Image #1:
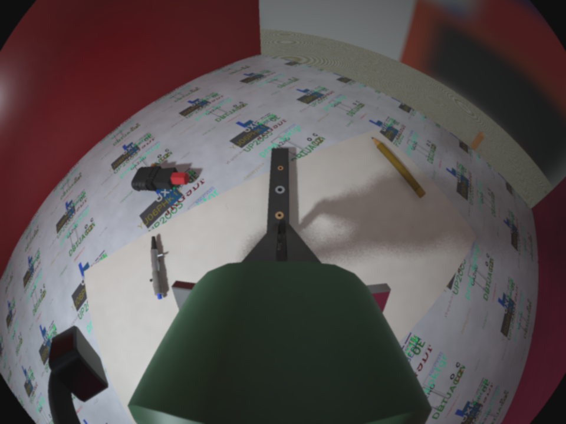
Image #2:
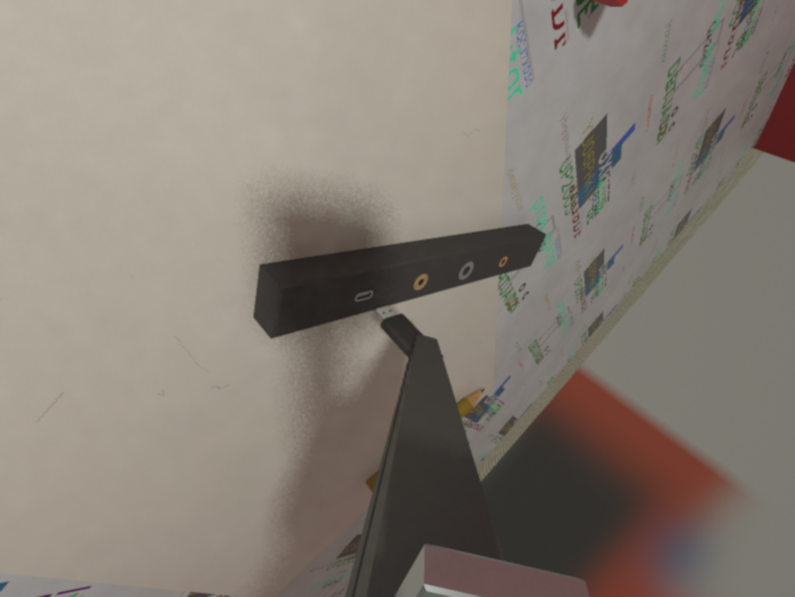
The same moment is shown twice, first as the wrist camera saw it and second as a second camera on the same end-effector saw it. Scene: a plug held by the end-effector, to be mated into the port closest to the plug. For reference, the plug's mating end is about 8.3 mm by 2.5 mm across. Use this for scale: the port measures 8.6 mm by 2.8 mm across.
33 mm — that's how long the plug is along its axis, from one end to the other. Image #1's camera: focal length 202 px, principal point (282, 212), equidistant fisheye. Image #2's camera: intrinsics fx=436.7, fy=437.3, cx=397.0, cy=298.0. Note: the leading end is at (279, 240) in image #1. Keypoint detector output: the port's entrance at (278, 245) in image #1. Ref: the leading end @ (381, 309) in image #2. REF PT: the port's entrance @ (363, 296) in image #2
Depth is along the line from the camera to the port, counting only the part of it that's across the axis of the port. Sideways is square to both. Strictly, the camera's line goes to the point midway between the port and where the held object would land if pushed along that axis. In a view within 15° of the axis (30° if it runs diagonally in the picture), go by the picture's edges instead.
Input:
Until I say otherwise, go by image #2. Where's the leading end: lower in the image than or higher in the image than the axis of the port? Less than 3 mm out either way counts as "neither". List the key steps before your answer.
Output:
Leading end at (381, 309), port at (363, 296)
Gap along the axis ≈ 10.1 mm
Pushed straight in, it lands at (366, 295)
Its miss has a component of 2.1 px up in the image
Scale that way ≈ 2.31 px/mm
Offset = 2.1 / 2.31 = 0.9 mm
=> neither
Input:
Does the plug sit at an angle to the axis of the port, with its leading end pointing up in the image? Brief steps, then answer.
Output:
Leading end at (381, 309)
20 mm back along its center line: (411, 341)
If it were straight, that would be at (412, 337)
The difference has a component of 3.8 px down in the image
At about 2.5 px/mm, that's 3.8 / 2.5 = 1.5 mm
Its back end leans asin(1.5 / 20) = 4° that way, so its leading end points up in the image
=> Yes
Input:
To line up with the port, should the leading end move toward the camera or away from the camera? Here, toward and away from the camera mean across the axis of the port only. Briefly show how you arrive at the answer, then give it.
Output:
Image #2: leading end at (381, 309), port at (363, 296)
Image #1: leading end at (279, 240), port at (278, 245)
Let g be the gap along the axis, d the offset away from image #2's camera, and s the offset downward in image #2
s ≈ -0.9 mm
In image #2 it looks 9.1 mm out along the axis: 0.81 g + 0.58 d = 9.1
In image #1 it looks 0.4 mm across the axis (right is positive): 0.68 d + 0.73 s = 0.4
Solving: g = 10.1 mm, d = 1.6 mm
=> Toward
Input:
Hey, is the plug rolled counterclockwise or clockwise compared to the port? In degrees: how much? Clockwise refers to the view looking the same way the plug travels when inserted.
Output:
0°
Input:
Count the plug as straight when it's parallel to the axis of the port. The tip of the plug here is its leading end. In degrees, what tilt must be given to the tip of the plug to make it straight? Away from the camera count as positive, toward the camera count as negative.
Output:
+4°
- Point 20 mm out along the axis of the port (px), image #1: (278, 237)
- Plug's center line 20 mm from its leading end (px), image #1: (281, 231)
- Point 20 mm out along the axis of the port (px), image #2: (393, 323)
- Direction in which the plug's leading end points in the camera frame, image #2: [-0.61, -0.63, 0.48]
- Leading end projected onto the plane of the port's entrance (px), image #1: (279, 243)
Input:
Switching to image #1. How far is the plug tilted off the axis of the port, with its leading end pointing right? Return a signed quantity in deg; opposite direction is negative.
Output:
-6
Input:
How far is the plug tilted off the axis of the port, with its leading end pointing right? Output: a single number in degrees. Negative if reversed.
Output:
-6
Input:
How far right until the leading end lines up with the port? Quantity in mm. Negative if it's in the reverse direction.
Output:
-0.4
